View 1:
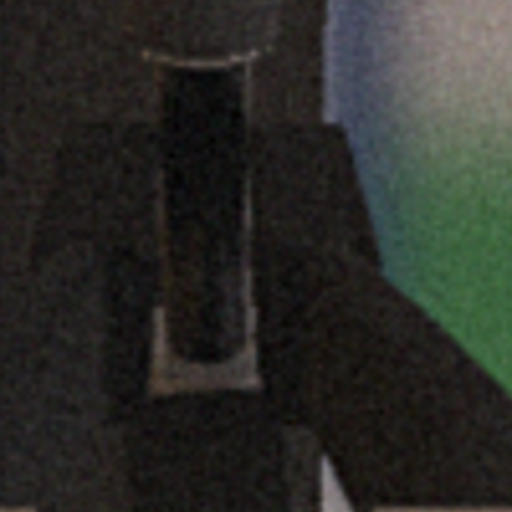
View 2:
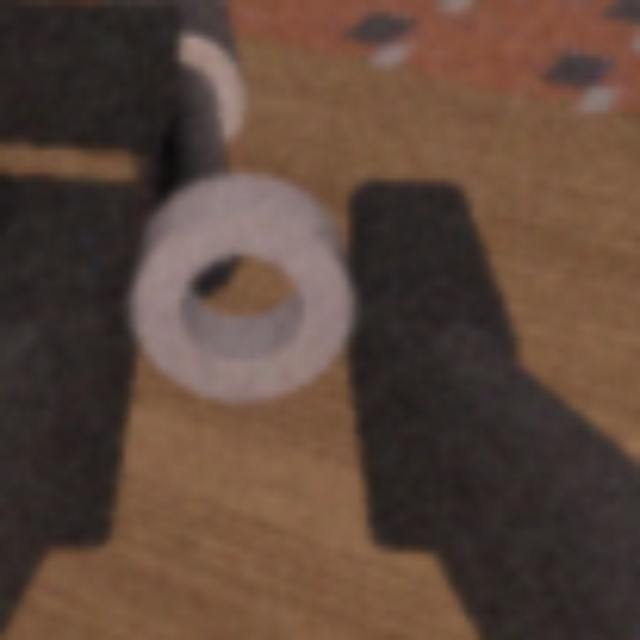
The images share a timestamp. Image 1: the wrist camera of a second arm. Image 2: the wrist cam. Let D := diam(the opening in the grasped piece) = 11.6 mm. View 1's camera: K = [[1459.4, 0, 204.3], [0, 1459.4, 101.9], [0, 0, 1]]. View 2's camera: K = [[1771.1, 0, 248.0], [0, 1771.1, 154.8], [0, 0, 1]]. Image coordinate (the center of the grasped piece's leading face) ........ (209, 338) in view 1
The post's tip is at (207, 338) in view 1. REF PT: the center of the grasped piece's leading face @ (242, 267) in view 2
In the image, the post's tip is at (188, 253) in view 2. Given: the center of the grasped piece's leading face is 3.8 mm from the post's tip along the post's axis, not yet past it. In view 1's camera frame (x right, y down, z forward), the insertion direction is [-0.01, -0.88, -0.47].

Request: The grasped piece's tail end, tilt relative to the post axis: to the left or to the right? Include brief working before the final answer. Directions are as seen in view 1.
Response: Leading end at (209, 338)
10 mm back along its center line: (205, 402)
If it were straight, that would be at (210, 398)
The difference has a component of 4.8 px to the left
At about 7.52 px/mm, that's 4.8 / 7.52 = 0.6 mm
Its tail end leans asin(0.6 / 10) = 3° that way, so its leading end points to the right
Final answer: left
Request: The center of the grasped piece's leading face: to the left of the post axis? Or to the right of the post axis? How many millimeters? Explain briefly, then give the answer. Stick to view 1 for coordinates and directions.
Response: Leading end at (209, 338), post at (207, 338)
Gap along the axis ≈ 3.8 mm
Pushed straight on, it lands at (209, 314)
Its miss has a component of 2.6 px to the right
Scale that way ≈ 7.86 px/mm
Offset = 2.6 / 7.86 = 0.3 mm
Final answer: 0.3 mm right
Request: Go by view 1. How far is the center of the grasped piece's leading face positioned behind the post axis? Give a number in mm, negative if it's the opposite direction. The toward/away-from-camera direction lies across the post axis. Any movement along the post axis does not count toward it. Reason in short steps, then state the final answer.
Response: View 1: leading end at (209, 338), post at (207, 338)
View 2: leading end at (242, 267), post at (188, 253)
Let g be the gap along the axis, d the offset away from view 1's camera, and s the offset to the right in view 1
s ≈ 0.3 mm
In view 1 it looks 0.0 mm out along the axis: 0.8 g - 0.6 d = 0.0
In view 2 it looks 5.1 mm across the axis (right is positive): 1.0 d + 0.1 s = 5.1
Solving: g = 3.8 mm, d = 5.1 mm
Final answer: 5.1
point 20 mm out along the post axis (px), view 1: (208, 461)
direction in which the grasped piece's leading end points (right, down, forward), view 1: [0.05, -0.91, -0.40]
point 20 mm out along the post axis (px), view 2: (197, 350)
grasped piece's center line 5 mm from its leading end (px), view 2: (242, 293)
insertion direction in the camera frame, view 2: [-0.07, -0.38, 0.92]
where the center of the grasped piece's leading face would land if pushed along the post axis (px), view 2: (240, 250)
